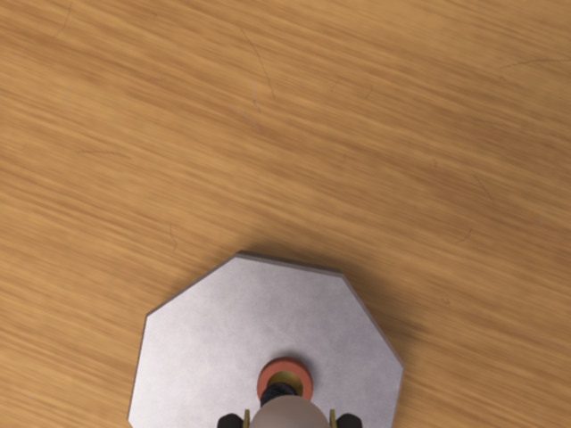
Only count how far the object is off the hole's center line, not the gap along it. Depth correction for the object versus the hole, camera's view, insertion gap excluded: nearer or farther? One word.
farther
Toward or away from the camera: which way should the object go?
Away from the camera
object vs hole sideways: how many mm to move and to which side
1 mm, right
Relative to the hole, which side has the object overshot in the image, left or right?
Left
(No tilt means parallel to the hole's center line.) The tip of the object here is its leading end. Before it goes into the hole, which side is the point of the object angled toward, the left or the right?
It's angled toward the left.
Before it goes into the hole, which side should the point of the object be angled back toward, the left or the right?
It should be angled back toward the right.
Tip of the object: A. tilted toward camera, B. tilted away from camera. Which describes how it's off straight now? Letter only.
B
